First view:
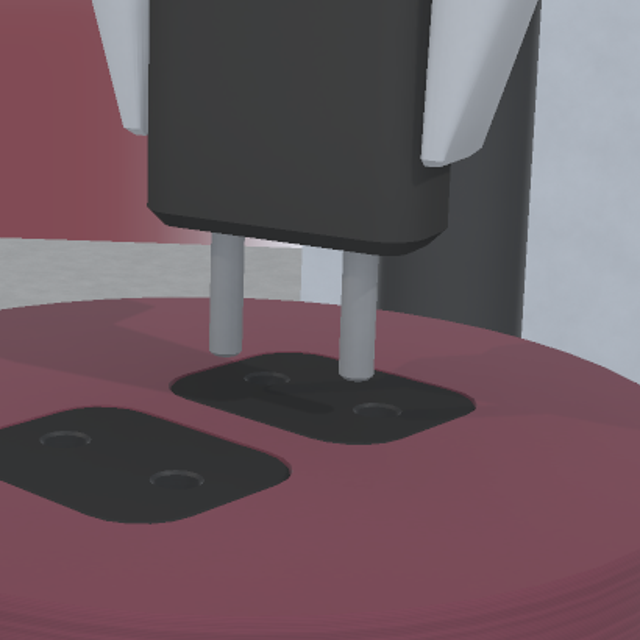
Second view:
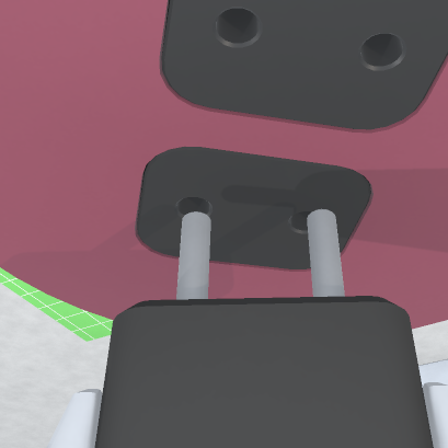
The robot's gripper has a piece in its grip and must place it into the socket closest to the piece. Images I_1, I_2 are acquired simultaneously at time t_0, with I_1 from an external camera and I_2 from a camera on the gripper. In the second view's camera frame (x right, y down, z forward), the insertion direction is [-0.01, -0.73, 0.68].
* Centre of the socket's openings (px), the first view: x=320, y=393
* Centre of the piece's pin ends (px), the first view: x=289, y=365
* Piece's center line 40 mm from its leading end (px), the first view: x=298, y=56
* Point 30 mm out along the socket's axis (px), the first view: x=328, y=171
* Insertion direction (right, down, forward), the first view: [-0.01, 0.98, 0.21]
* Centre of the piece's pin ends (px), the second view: x=258, y=217
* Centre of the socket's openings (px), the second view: x=250, y=216
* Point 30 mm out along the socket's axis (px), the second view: x=252, y=392
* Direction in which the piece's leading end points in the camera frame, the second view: [-0.01, -0.73, 0.68]
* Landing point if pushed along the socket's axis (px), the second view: x=258, y=189
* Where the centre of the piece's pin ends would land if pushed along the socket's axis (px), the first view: x=288, y=405
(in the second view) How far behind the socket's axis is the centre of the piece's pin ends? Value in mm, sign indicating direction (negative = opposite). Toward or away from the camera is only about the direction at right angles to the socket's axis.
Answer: -7
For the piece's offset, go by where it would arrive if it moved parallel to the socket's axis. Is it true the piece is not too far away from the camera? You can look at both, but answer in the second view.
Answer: Yes
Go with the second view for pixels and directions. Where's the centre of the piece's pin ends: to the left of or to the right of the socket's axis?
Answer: Right
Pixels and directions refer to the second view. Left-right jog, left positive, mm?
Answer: 1 mm
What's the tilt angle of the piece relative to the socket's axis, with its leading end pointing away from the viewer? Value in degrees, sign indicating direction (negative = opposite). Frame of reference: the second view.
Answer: 0
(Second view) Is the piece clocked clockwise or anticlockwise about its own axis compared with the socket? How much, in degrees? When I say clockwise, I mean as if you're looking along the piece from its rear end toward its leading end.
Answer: Anticlockwise, 13°
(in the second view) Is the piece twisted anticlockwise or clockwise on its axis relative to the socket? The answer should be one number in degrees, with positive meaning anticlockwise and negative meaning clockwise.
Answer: 13
